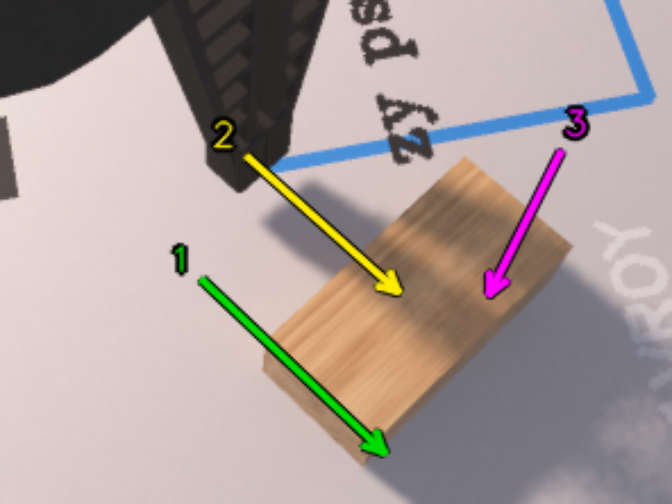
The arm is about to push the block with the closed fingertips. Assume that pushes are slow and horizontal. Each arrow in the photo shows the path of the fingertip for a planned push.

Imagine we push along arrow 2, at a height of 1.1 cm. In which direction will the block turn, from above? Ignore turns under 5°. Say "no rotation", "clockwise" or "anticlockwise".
no rotation
